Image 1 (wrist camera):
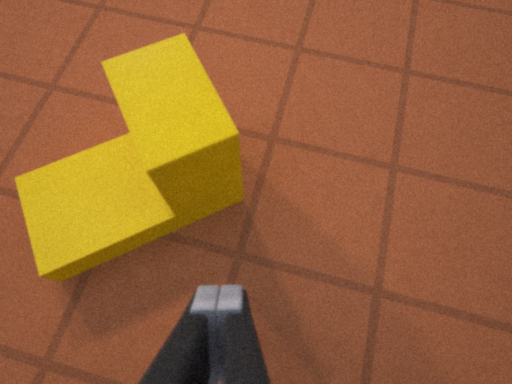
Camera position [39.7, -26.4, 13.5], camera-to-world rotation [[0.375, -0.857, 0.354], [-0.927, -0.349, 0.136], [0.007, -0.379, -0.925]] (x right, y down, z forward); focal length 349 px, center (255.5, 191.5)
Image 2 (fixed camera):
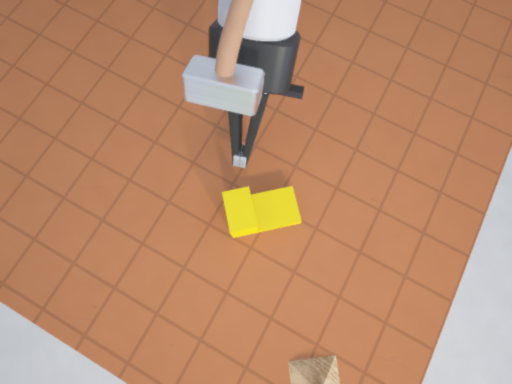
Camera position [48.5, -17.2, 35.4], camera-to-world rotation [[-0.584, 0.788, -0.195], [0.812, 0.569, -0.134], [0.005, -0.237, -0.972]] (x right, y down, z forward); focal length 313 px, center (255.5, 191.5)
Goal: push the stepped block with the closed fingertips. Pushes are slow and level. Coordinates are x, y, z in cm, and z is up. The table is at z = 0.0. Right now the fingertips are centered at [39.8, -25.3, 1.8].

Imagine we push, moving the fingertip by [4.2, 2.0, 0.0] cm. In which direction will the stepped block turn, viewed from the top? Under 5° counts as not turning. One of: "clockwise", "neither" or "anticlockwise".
anticlockwise
